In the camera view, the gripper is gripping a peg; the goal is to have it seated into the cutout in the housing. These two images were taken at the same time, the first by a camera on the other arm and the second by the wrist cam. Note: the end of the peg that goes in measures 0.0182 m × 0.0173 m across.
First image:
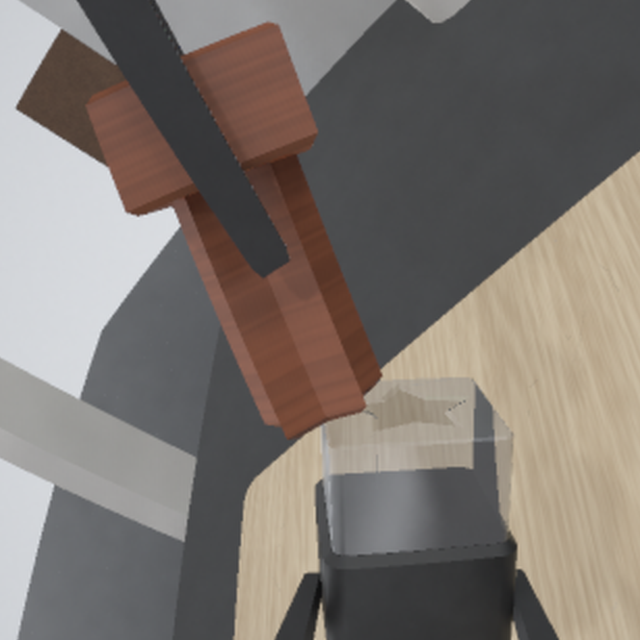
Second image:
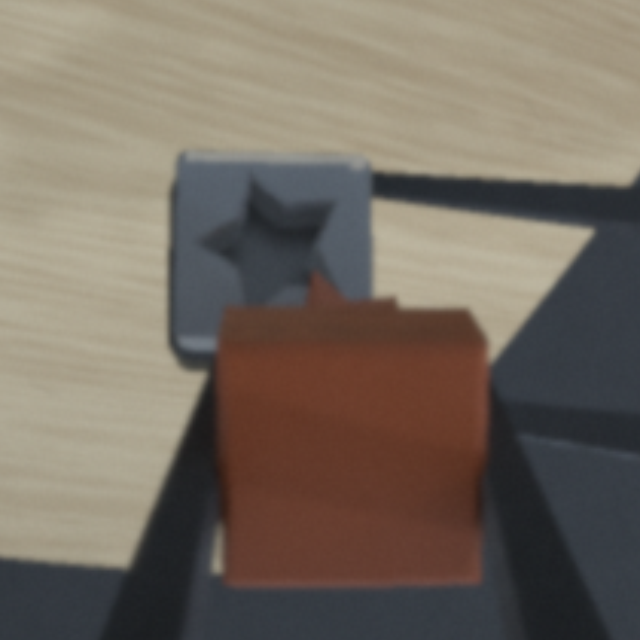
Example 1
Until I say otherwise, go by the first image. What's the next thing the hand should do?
Swing the peg's back end 21° right, pivoting on its tip. Shift the peg 11.9 mm right and 9.2 mm away from the camera. Then slide it straight in.
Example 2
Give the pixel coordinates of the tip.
(327, 411)
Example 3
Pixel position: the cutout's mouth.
(409, 407)
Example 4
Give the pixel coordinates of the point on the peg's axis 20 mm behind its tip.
(270, 277)
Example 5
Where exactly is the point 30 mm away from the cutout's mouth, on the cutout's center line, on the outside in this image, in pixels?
(411, 206)
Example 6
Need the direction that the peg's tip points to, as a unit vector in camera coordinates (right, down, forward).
[0.33, 0.90, 0.30]
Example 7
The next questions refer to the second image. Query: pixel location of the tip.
(335, 335)
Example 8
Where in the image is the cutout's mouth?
(273, 243)
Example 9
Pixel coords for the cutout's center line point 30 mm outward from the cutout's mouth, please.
(286, 194)
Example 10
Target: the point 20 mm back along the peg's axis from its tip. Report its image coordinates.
(341, 379)
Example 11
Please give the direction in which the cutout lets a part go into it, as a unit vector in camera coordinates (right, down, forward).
[-0.18, 0.33, 0.93]
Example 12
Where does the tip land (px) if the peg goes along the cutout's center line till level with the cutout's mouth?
(333, 337)
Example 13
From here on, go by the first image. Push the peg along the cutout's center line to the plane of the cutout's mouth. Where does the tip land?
(327, 431)
